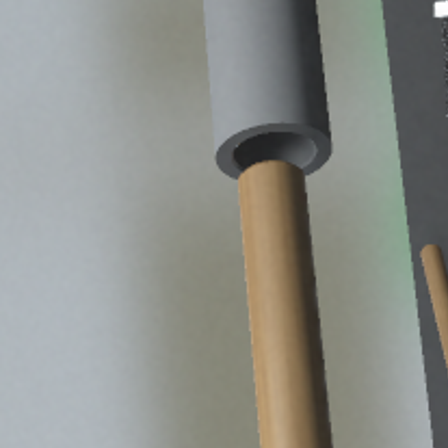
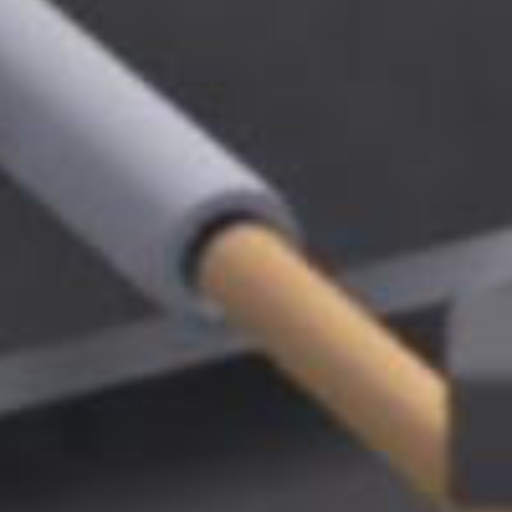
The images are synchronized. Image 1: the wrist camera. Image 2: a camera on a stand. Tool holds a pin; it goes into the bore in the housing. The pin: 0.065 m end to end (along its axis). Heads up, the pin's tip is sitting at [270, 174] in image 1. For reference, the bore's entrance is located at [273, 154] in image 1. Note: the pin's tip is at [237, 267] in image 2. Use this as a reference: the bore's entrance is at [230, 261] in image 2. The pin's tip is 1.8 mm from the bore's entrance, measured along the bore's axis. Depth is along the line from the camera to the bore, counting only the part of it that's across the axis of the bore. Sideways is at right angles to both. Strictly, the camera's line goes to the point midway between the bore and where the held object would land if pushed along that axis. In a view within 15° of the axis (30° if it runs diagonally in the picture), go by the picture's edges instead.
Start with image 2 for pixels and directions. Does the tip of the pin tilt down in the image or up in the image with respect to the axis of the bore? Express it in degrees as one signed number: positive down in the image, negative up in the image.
0
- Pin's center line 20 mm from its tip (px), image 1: [290, 383]
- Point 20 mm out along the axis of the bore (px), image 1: [293, 360]
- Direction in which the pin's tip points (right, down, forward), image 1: [-0.07, -0.95, 0.32]
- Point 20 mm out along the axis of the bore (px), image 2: [367, 378]
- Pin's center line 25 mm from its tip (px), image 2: [408, 416]
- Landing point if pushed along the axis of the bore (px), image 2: [225, 256]
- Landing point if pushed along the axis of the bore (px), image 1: [269, 157]
